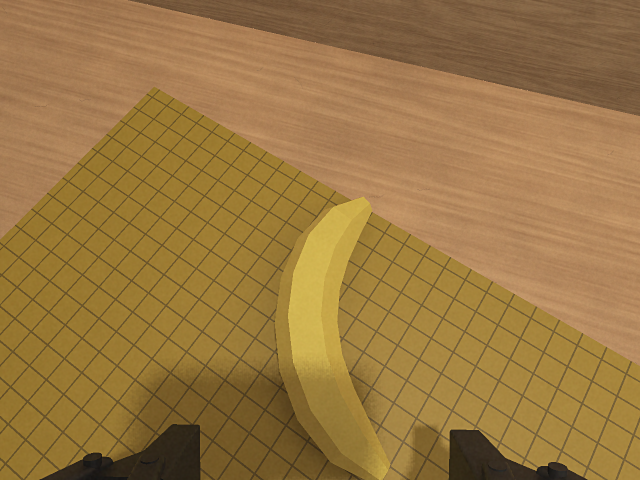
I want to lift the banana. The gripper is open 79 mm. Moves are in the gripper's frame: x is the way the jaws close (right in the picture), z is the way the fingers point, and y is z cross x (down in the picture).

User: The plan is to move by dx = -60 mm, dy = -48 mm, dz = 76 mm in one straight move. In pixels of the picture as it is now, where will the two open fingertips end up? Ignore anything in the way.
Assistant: [120, 275] and [283, 276]

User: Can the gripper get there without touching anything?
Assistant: No.

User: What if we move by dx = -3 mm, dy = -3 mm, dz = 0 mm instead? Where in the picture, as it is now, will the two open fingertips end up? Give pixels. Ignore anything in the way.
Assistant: [191, 444] and [440, 449]

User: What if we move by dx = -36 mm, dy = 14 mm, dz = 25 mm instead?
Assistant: [125, 456] and [334, 460]

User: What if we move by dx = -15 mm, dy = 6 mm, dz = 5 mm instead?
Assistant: [160, 465] and [400, 470]
